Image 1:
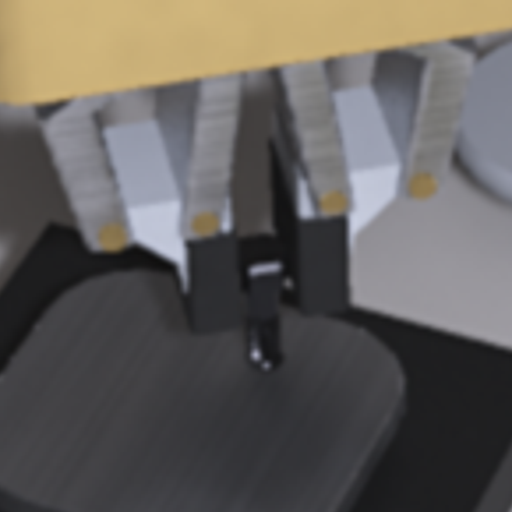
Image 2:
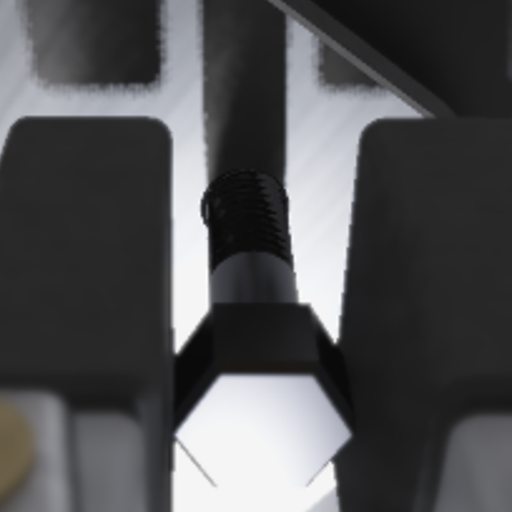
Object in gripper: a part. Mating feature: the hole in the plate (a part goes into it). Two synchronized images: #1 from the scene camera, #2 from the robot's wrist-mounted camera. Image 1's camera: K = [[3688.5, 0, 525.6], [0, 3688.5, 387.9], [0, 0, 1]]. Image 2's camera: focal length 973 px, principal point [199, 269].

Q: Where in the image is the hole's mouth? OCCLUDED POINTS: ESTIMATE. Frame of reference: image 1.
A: [264, 357]
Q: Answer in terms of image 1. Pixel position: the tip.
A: [264, 354]
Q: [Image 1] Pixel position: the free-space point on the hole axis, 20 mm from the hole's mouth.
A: [260, 271]
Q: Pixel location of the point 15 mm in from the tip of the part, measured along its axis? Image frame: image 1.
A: [261, 290]
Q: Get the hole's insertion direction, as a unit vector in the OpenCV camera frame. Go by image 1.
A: [-0.01, 0.72, 0.70]
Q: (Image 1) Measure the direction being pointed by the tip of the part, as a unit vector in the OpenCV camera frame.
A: [-0.01, 0.72, 0.70]
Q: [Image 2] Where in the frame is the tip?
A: [246, 202]
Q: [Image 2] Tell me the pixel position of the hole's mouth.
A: [244, 208]
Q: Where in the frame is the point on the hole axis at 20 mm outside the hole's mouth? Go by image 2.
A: [258, 389]
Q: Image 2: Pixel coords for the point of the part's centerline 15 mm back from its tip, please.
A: [255, 329]
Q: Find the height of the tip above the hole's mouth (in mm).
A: 0 mm
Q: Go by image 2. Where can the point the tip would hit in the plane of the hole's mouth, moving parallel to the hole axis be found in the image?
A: [246, 201]
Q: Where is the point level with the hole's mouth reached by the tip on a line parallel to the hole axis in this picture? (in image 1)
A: [264, 355]
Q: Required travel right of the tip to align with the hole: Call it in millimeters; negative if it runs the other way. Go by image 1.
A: 0
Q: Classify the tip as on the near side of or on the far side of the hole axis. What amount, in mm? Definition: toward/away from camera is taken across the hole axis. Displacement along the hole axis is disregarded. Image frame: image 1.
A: far side, 1 mm
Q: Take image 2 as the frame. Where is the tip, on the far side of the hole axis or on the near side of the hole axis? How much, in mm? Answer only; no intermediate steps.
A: near side, 1 mm
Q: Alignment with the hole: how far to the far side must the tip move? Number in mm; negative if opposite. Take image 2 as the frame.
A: 1
